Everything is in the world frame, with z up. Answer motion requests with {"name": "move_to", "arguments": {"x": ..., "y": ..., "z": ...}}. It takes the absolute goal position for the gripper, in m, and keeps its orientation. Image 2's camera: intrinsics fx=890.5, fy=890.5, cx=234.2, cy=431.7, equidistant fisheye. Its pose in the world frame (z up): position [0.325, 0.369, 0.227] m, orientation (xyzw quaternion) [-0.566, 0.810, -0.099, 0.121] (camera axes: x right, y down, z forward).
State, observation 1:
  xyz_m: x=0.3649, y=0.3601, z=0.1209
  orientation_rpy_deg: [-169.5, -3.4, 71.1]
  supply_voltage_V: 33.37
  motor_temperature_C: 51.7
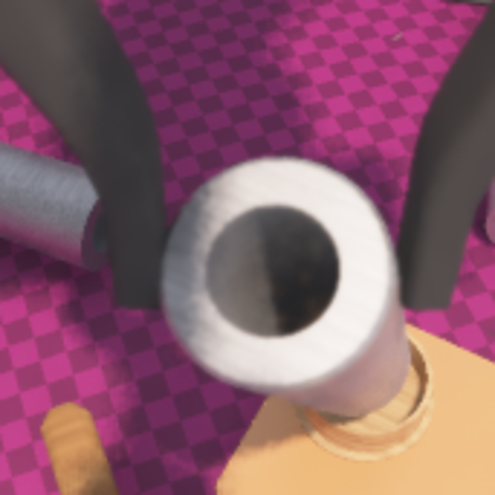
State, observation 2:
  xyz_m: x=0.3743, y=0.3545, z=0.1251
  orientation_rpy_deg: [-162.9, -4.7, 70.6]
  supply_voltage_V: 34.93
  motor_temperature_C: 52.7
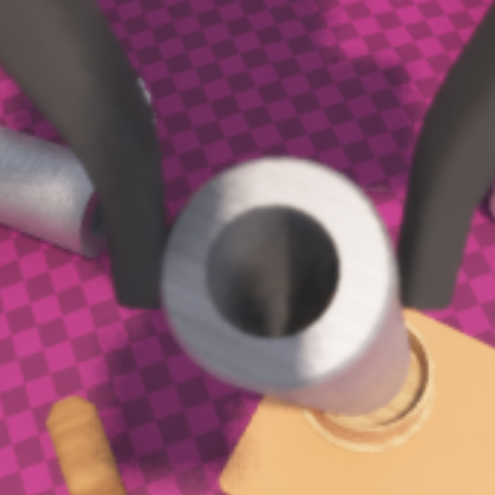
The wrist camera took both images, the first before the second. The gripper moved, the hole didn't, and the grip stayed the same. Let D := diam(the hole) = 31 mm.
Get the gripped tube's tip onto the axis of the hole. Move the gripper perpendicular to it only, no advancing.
{"name": "move_to", "arguments": {"x": 0.3750, "y": 0.3492, "z": 0.1251}}
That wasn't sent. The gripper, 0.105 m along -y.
{"name": "move_to", "arguments": {"x": 0.3743, "y": 0.2495, "z": 0.1251}}
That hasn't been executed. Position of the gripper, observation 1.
x=0.3649, y=0.3601, z=0.1209
